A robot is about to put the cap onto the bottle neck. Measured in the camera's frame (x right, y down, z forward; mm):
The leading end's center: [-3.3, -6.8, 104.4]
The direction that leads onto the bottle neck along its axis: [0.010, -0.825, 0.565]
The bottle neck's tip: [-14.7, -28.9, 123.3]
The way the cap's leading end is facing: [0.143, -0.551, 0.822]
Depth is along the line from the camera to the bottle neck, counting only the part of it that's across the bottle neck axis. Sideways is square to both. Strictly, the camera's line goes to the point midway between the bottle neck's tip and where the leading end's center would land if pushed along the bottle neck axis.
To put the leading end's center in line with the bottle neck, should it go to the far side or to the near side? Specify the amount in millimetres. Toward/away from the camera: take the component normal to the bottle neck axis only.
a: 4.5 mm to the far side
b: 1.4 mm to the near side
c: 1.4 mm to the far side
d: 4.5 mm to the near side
a
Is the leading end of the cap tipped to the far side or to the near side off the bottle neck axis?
far side
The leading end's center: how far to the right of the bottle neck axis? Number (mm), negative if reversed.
11.2
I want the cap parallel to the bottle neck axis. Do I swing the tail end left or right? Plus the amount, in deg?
right, 10°
